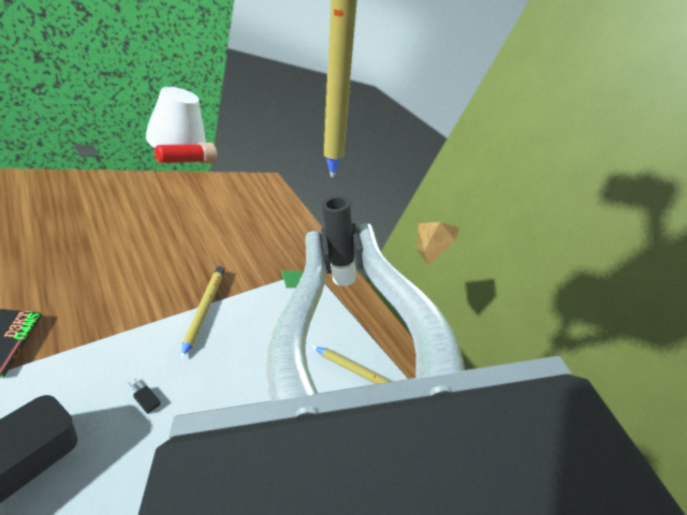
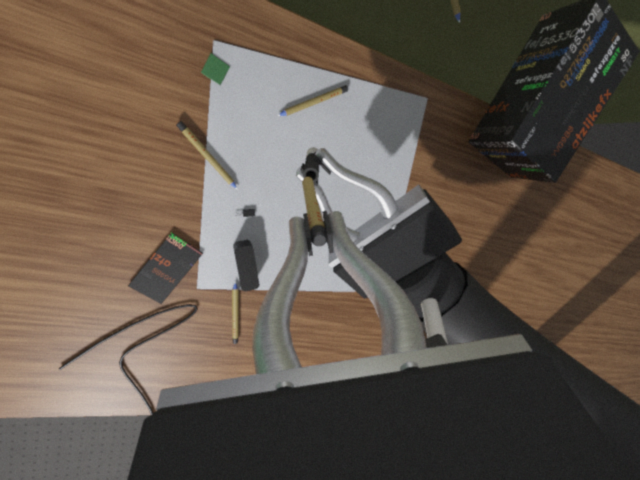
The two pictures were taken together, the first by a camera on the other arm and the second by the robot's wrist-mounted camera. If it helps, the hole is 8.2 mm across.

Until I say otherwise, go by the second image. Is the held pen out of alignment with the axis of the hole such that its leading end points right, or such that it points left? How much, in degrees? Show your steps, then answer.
Leading end at (306, 177)
50 mm back along its center line: (312, 206)
If it were straight, that would be at (301, 214)
The difference has a component of 10.0 px right
At about 1.78 px/mm, that's 10.0 / 1.78 = 5.6 mm
Its tail end leans asin(5.6 / 50) = 6° that way, so its leading end points left
=> left, 6°
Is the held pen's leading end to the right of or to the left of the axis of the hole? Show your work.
Leading end at (306, 177), hole at (311, 175)
Gap along the axis ≈ 10.4 mm
Pushed straight in, it lands at (307, 171)
Its miss has a component of 4.0 px left
Scale that way ≈ 1.38 px/mm
Offset = 4.0 / 1.38 = 2.9 mm
=> left
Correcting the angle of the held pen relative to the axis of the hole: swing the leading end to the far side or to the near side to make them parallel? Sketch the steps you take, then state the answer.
Leading end at (306, 177)
50 mm back along its center line: (312, 206)
If it were straight, that would be at (301, 214)
The difference has a component of 9.0 px to the near side
At about 1.54 px/mm, that's 9.0 / 1.54 = 5.8 mm
Its tail end leans asin(5.8 / 50) = 7° that way, so its leading end points to the far side
=> near side
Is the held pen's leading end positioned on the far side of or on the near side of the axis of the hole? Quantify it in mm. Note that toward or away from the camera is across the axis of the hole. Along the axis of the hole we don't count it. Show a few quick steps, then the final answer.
The second image: leading end at (306, 177), hole at (311, 175)
The first image: leading end at (332, 176), hole at (335, 203)
Let g be the gap along the axis, d the offset away from the second image's camera, and s the offset to the right in the second image
s ≈ -2.9 mm
In the second image it looks 2.0 mm out along the axis: 0.41 g + 0.91 d + 0.01 s = 2.0
In the first image it looks 10.7 mm out along the axis: 0.84 g - 0.36 d - 0.41 s = 10.7
Solving: g = 10.3 mm, d = -2.4 mm
=> near side, 2.4 mm
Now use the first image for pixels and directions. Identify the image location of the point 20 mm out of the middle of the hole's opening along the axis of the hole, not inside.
(330, 158)
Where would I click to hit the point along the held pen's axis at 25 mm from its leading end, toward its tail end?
(336, 111)
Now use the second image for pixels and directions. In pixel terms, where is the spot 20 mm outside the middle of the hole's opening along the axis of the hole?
(309, 187)
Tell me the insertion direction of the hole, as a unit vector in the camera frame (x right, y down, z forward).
[0.03, -0.59, 0.81]
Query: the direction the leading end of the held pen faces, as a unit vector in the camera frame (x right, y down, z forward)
[-0.10, -0.50, 0.86]
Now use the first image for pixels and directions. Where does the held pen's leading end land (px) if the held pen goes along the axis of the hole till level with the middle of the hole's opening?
(334, 198)
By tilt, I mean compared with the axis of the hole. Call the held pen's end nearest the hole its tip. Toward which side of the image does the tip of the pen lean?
Left
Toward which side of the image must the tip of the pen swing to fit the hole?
Right
